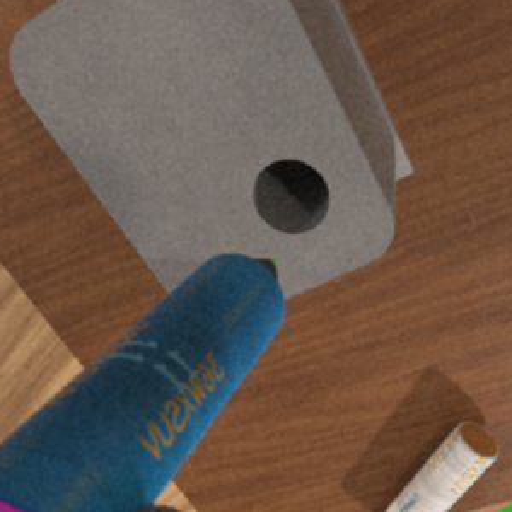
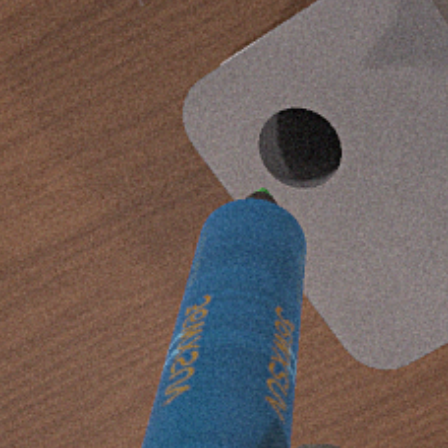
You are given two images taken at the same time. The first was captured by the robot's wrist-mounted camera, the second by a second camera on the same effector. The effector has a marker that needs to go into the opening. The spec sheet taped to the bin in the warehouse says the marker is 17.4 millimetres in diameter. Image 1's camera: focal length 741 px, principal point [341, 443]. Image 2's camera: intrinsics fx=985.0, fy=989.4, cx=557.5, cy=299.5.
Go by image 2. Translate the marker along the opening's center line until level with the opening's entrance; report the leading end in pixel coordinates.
[301, 149]
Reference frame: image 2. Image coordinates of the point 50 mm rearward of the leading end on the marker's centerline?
[237, 340]
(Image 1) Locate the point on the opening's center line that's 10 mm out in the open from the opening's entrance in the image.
[286, 216]
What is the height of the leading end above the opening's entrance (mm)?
31 mm
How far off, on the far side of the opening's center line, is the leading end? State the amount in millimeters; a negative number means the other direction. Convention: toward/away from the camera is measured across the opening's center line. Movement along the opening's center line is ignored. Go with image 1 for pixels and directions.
0
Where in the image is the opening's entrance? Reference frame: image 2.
[300, 148]
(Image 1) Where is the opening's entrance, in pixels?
[291, 197]
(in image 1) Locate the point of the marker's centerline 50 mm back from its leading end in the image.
[170, 375]
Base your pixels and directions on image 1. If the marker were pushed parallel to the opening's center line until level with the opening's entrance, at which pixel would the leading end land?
[290, 197]
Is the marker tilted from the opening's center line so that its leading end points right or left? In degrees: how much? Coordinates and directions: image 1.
Right, 11°
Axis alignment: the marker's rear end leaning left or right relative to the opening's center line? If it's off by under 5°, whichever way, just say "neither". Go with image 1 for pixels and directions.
Left
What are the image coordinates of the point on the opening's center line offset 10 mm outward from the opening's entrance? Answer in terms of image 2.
[289, 161]
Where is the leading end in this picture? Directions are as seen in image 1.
[272, 262]
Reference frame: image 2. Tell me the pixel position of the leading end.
[263, 191]
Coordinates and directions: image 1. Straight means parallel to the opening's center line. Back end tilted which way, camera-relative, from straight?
Toward the camera.
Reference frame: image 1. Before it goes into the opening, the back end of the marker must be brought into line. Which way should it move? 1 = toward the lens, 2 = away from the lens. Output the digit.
2
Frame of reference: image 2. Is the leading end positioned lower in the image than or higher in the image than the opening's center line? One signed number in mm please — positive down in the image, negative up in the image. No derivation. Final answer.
0
